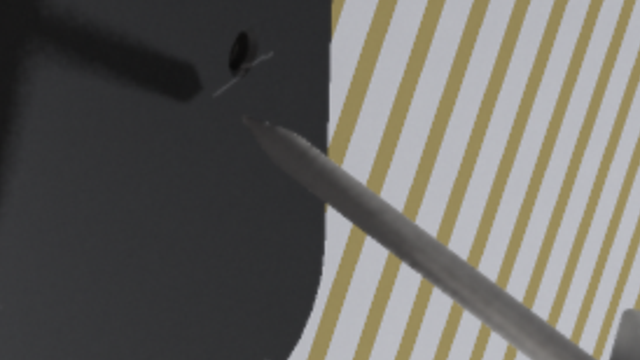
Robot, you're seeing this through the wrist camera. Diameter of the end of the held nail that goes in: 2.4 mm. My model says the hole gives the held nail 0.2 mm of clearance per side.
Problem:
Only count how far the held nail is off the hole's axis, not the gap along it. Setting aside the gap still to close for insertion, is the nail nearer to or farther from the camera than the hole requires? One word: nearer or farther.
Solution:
nearer
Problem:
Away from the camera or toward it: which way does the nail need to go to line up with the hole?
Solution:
away
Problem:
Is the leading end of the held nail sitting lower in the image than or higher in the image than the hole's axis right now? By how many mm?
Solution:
lower, 4.1 mm
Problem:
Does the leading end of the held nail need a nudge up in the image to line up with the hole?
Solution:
yes
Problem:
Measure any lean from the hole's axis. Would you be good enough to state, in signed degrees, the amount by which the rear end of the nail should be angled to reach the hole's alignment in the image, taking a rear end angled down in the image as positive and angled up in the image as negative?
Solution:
-17°
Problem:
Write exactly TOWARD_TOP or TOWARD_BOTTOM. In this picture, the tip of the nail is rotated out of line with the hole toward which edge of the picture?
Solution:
TOWARD_TOP
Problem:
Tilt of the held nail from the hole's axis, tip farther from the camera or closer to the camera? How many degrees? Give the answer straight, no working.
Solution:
closer, 3°
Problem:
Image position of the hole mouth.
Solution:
(243, 52)
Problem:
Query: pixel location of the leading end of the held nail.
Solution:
(243, 117)
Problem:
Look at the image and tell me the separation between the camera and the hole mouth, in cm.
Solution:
14.3 cm
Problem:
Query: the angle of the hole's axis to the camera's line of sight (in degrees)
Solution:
61°
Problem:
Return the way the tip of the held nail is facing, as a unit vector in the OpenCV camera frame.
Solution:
[-0.69, -0.55, 0.48]
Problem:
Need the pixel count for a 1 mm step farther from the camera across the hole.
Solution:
7.1
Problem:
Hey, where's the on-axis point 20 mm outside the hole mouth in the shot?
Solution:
(512, 135)
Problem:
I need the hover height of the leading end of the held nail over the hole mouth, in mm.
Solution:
2.8 mm
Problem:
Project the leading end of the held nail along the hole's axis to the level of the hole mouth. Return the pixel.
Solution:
(208, 105)
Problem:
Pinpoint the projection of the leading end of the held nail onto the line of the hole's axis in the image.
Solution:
(278, 63)
